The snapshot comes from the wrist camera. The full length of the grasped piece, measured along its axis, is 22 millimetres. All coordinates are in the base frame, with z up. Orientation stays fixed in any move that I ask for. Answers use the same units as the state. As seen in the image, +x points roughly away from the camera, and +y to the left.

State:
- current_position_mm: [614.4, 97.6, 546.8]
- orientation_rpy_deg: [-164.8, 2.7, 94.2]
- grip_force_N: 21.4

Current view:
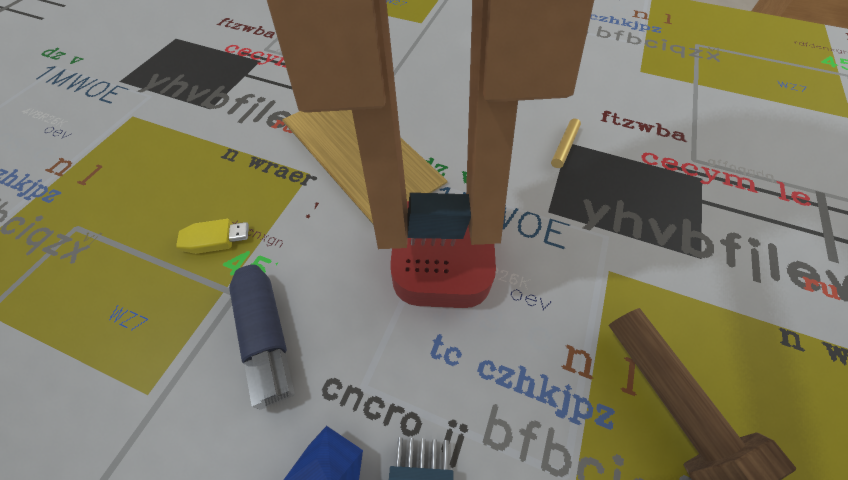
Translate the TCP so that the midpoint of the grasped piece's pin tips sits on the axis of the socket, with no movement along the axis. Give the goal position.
[609.0, 99.2, 546.8]

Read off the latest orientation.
[-164.8, 2.7, 94.2]
